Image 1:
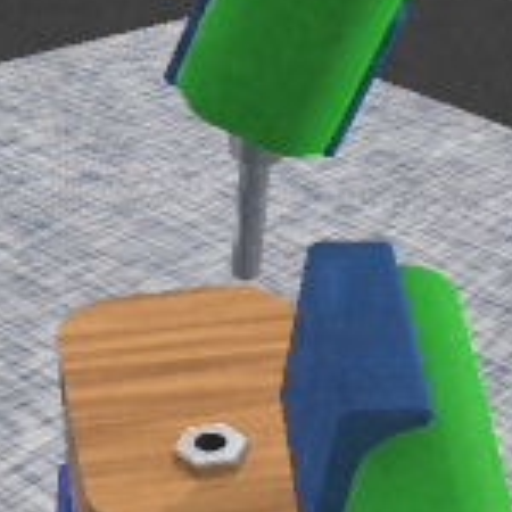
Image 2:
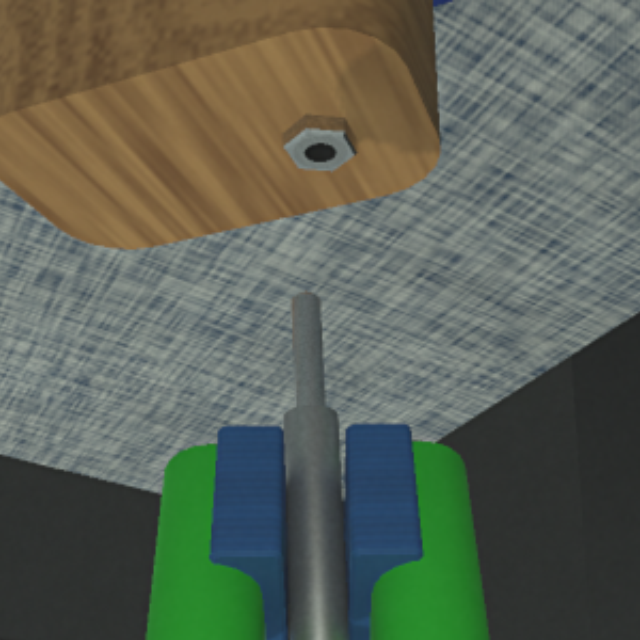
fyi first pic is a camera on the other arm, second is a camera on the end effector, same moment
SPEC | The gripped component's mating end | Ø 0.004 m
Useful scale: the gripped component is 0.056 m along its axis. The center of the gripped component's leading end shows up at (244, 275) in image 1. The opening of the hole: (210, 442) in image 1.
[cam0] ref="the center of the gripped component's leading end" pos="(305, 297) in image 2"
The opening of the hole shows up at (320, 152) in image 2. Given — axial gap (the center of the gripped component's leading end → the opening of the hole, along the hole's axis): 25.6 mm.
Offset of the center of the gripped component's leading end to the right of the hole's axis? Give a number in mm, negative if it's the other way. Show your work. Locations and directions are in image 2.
Leading end at (305, 297), hole at (320, 152)
Gap along the axis ≈ 25.6 mm
Pushed straight in, it lands at (303, 132)
Its miss has a component of 16.7 px to the left
Scale that way ≈ 6.97 px/mm
Offset = 16.7 / 6.97 = 2.4 mm
Final answer: -2.4
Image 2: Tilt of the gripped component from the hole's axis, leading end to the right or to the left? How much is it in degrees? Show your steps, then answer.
Leading end at (305, 297)
30 mm back along its center line: (314, 504)
If it were straight, that would be at (308, 512)
The difference has a component of 5.9 px to the right
At about 7.96 px/mm, that's 5.9 / 7.96 = 0.7 mm
Its tail end leans asin(0.7 / 30) = 1° that way, so its leading end points to the left
Final answer: Left, 1 deg
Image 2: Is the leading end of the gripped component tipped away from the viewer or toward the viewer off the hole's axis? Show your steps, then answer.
If it were straight, the gripped component would be seen about 63° from end-on
It's seen about 57° from end-on
Its tail end leans 63 - 57 = 6° toward the viewer, so its leading end points away from the viewer
Final answer: Away
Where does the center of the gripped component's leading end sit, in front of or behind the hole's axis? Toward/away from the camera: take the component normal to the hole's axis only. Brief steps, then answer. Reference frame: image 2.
Image 2: leading end at (305, 297), hole at (320, 152)
Image 1: leading end at (244, 275), hole at (210, 442)
Let g be the gap along the axis, d the offset away from image 2's camera, and s the offset to the right in image 2
s ≈ -2.4 mm
In image 2 it looks 18.4 mm out along the axis: 0.82 g + 0.57 d + 0.01 s = 18.4
In image 1 it looks 5.2 mm across the axis (right is positive): -0.98 d - 0.19 s = 5.2
Solving: g = 25.8 mm, d = -4.8 mm
Final answer: In front
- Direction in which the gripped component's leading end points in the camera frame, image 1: [-0.01, 0.82, 0.57]
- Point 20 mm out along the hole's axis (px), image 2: (322, 276)
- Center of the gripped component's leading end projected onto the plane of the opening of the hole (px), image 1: (247, 435)
